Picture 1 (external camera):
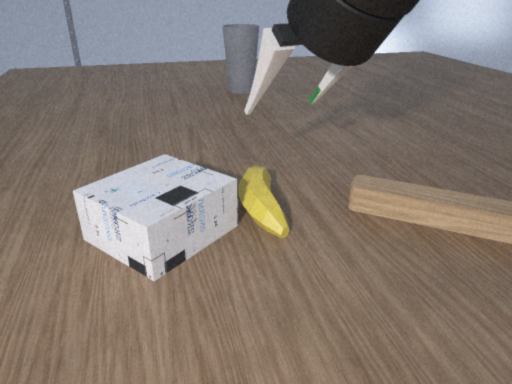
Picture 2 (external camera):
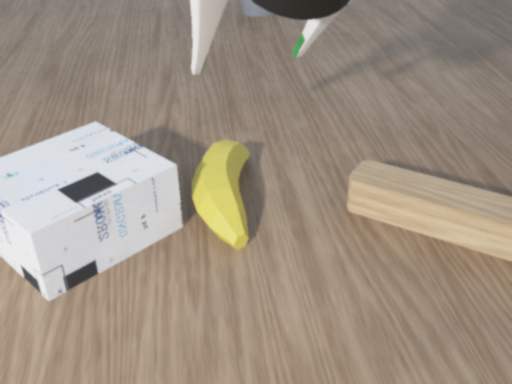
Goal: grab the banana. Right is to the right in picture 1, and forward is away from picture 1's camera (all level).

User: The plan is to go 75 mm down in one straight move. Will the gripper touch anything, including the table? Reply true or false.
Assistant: true
